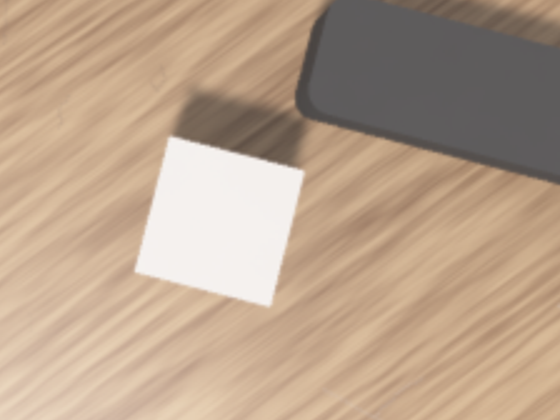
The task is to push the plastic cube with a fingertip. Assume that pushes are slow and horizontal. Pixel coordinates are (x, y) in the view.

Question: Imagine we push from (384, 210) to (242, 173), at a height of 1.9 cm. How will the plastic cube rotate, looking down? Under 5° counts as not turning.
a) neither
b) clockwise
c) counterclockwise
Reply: c
